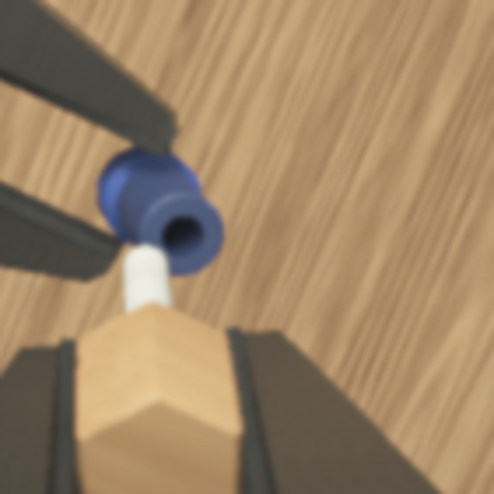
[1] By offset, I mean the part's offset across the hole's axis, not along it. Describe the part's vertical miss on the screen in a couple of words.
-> Too far down
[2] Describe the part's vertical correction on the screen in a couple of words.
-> Move it up
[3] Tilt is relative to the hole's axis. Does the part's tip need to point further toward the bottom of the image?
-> Yes
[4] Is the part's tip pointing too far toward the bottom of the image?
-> No
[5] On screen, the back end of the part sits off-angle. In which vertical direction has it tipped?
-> Down
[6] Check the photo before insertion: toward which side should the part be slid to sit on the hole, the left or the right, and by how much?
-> The right, 5.0 mm
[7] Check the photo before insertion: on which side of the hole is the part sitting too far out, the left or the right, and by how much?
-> The left, 5.0 mm
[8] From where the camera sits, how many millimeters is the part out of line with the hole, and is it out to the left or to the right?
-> 5.0 mm, to the left
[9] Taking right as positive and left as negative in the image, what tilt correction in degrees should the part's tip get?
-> -9°
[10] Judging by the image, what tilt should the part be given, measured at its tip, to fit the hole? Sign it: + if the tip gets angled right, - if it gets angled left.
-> -9°
